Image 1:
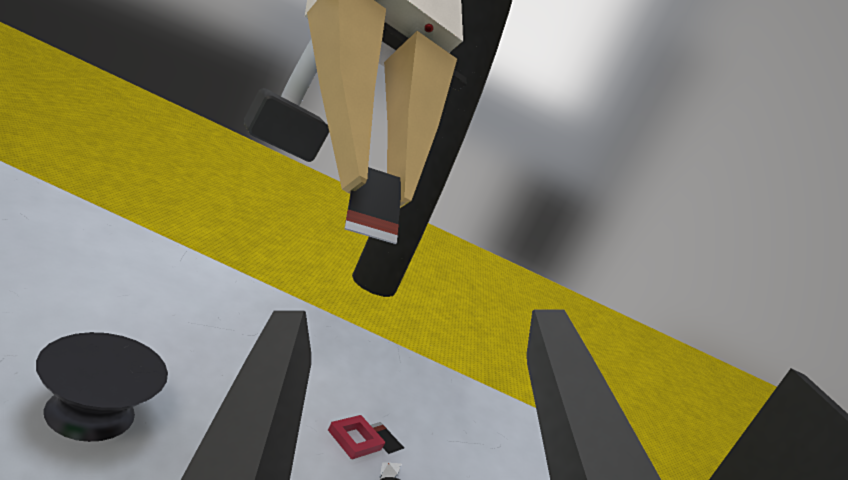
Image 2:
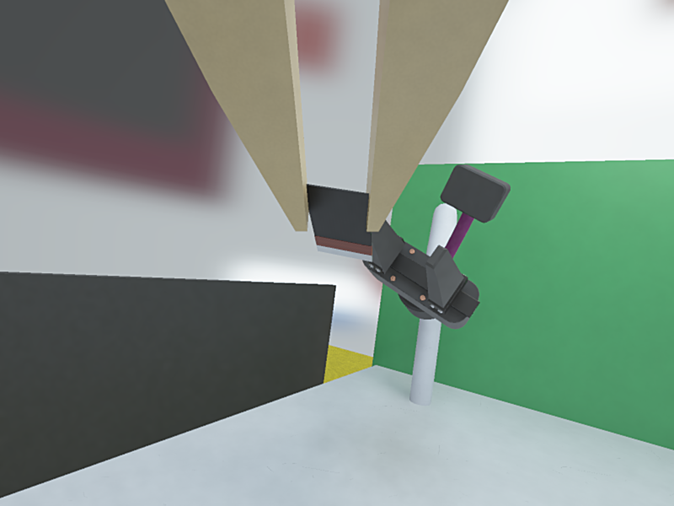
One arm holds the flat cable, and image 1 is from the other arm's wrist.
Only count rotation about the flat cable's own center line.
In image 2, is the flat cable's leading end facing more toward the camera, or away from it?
Away

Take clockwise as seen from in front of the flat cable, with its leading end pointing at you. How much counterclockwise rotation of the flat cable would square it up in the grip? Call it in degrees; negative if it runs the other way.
-18

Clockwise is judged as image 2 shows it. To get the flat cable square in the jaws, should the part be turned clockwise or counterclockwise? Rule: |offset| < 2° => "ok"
Counterclockwise

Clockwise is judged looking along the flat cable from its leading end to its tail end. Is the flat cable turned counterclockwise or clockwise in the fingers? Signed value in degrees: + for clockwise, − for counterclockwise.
-18
